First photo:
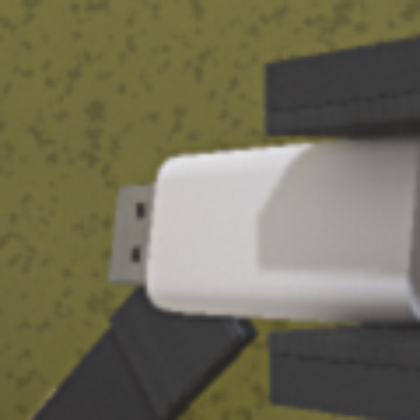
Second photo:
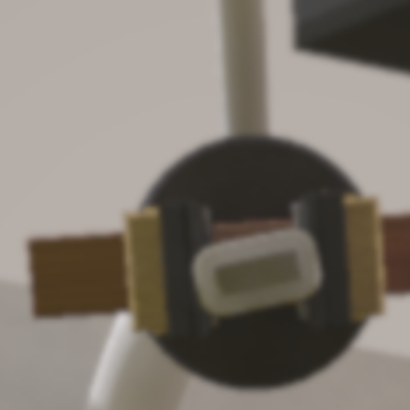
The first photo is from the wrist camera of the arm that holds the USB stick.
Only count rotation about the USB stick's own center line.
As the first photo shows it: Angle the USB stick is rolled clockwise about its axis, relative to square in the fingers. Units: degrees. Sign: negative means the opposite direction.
9

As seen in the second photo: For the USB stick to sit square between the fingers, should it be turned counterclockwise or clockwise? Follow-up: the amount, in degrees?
Clockwise, 9°

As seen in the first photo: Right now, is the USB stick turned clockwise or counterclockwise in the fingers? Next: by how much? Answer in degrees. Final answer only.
Clockwise, 9°

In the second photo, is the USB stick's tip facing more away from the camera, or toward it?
Toward

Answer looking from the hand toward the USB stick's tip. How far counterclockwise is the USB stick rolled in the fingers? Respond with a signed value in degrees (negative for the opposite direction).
-9
